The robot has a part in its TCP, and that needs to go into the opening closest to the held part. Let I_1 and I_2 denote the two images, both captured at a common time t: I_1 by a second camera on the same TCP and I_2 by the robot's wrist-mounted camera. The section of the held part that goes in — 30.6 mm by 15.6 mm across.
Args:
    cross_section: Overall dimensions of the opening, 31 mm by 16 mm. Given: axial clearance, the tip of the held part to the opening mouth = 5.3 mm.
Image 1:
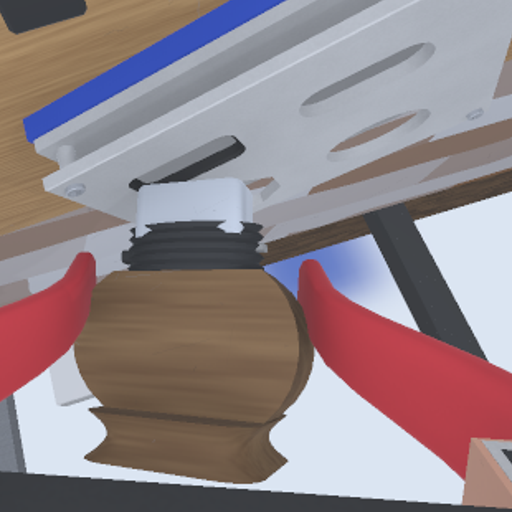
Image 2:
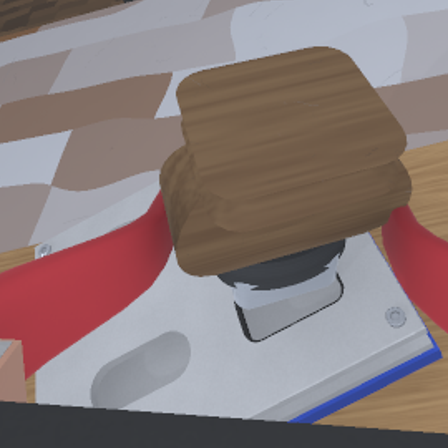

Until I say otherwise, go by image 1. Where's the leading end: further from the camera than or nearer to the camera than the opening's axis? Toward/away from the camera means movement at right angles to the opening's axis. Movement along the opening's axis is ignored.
further
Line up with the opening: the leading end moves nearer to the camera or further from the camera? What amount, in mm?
3.8 mm nearer
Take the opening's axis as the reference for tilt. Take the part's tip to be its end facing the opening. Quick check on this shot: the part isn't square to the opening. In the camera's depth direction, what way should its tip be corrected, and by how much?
Away from the camera, 3°
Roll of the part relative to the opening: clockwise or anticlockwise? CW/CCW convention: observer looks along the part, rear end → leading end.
clockwise
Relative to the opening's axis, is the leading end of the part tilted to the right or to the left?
right
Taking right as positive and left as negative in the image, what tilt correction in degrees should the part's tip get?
-20°
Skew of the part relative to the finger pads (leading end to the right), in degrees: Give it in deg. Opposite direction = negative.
0
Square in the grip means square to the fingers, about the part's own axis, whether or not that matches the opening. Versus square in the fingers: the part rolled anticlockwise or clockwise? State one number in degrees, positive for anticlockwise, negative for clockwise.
20
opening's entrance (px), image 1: (187, 167)
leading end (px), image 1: (194, 189)
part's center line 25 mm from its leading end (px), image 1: (192, 278)
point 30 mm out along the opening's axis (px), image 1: (223, 269)
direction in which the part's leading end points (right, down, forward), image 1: [0.05, -0.94, 0.33]
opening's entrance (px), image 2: (287, 294)
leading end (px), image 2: (280, 275)
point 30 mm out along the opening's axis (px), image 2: (251, 248)
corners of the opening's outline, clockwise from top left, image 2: (234, 295), (322, 249), (344, 294), (250, 343)
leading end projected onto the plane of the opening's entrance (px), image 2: (286, 282)
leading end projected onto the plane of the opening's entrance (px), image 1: (188, 172)
